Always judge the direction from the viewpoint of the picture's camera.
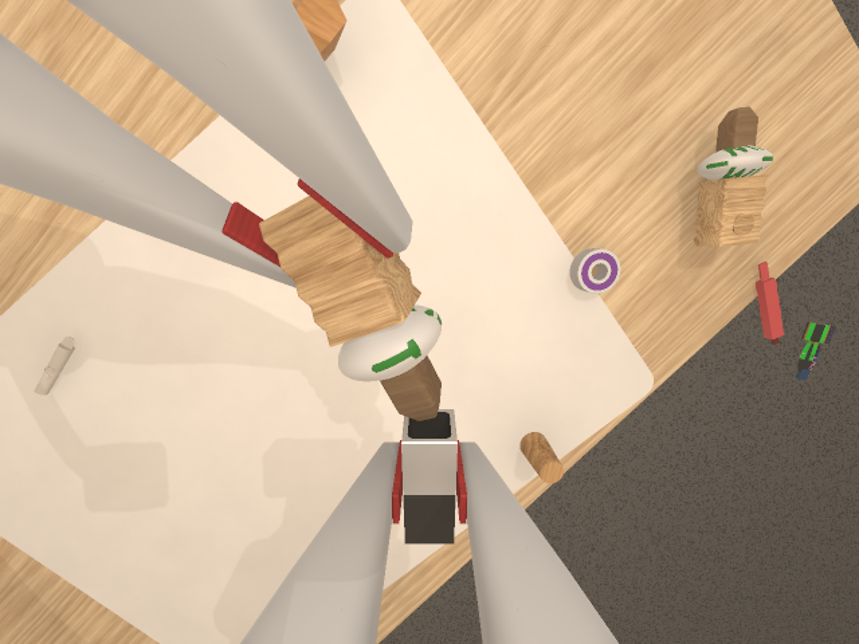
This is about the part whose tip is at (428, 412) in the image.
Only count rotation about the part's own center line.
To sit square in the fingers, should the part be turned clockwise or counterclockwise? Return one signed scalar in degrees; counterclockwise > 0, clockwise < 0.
-11

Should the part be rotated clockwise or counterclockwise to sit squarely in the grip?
Clockwise
